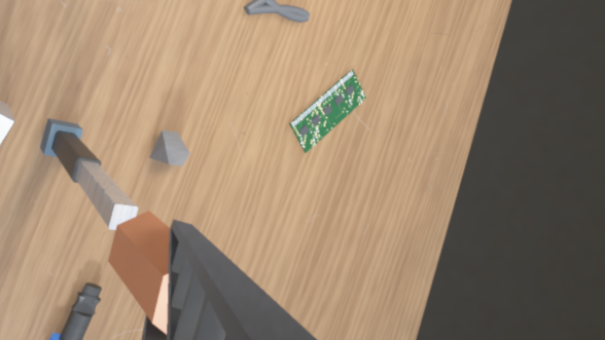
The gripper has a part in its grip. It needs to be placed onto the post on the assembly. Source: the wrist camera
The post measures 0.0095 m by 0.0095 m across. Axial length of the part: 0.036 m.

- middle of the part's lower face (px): (140, 244)
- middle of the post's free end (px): (123, 217)
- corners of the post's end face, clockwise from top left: (114, 204), (138, 206), (131, 231), (108, 229)
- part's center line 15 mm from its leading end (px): (159, 265)
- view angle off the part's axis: 32°
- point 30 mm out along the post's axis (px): (152, 255)
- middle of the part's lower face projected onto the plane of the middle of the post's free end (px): (119, 217)

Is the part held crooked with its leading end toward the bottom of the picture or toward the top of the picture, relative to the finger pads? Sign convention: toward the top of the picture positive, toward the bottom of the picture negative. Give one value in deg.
-5

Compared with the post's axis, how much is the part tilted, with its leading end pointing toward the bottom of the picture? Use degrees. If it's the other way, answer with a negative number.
+2

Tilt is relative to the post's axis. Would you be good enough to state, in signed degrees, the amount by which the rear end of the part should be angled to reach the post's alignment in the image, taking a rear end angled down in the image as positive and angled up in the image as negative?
+2°

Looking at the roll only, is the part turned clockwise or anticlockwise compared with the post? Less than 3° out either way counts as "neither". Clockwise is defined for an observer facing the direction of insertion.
neither

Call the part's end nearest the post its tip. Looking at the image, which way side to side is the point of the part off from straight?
Left

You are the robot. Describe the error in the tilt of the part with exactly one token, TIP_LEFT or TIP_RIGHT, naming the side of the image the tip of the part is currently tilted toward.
TIP_LEFT
